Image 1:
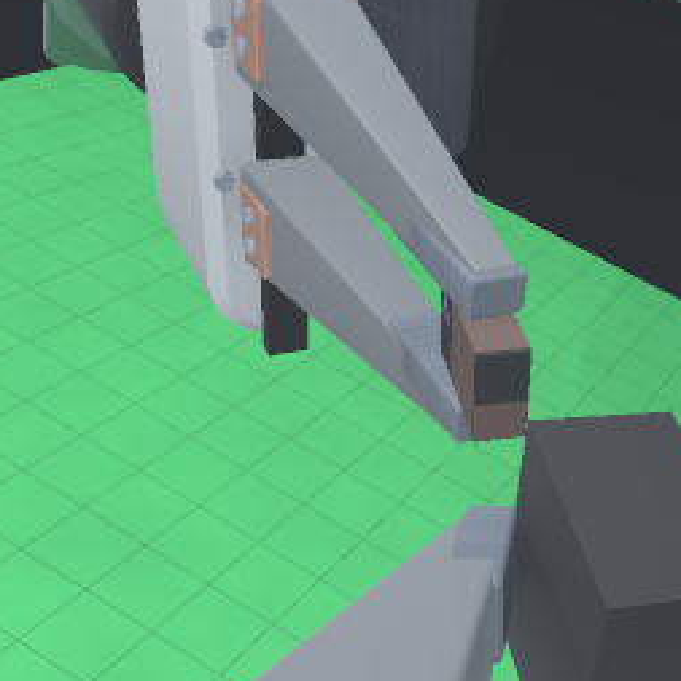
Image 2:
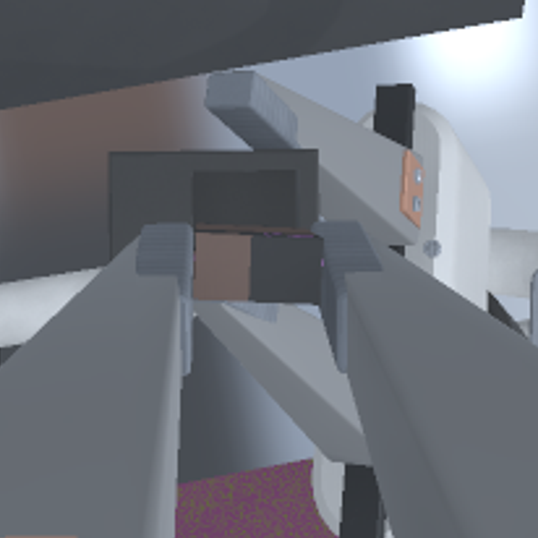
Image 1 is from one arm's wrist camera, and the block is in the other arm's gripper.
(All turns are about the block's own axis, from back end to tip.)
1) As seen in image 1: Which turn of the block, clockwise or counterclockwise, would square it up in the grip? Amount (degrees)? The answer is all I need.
4° clockwise

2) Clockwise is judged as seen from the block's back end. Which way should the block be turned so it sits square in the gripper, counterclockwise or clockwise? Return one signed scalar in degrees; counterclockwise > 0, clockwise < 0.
4
